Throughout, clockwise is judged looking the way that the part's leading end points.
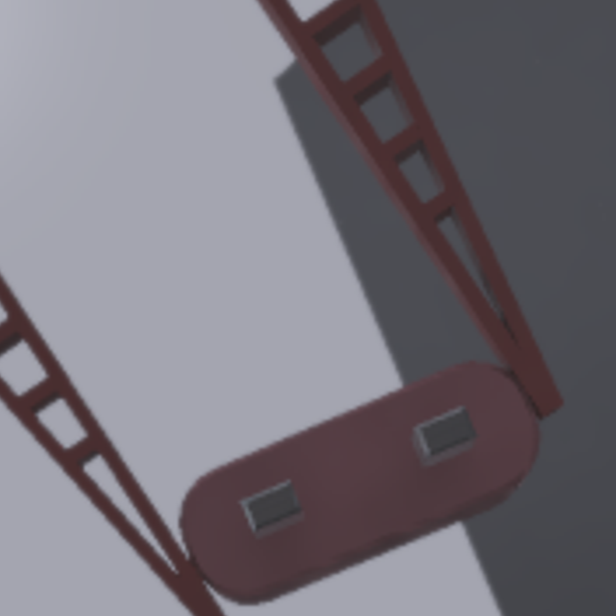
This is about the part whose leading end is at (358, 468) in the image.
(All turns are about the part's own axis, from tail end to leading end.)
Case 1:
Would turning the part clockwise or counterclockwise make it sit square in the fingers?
Clockwise
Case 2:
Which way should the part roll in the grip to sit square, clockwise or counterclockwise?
Clockwise
